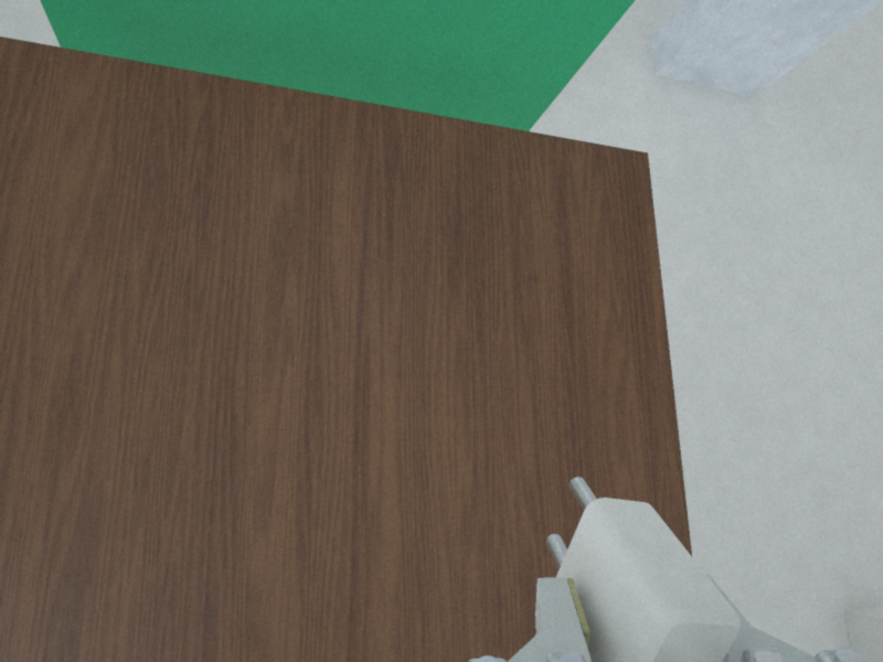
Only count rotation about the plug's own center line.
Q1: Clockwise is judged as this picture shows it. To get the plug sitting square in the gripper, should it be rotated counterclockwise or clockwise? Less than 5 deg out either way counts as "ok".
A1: counterclockwise

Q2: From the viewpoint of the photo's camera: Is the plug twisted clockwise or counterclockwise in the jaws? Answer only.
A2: clockwise
